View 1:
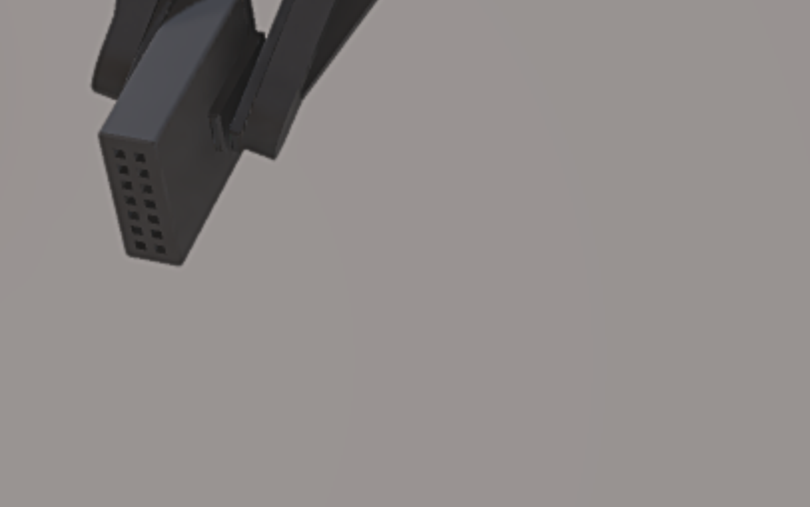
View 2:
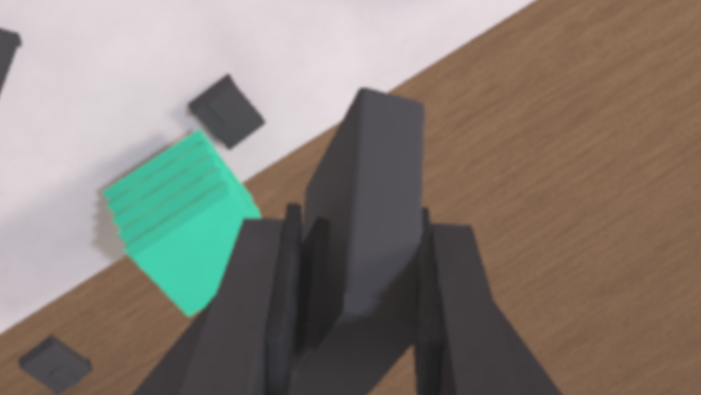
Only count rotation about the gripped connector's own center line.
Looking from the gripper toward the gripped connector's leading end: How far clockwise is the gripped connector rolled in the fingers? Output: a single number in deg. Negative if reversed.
18

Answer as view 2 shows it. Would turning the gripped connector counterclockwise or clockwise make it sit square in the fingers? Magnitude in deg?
Counterclockwise, 18°

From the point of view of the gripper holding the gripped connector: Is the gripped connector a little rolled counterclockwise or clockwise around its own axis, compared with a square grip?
Clockwise
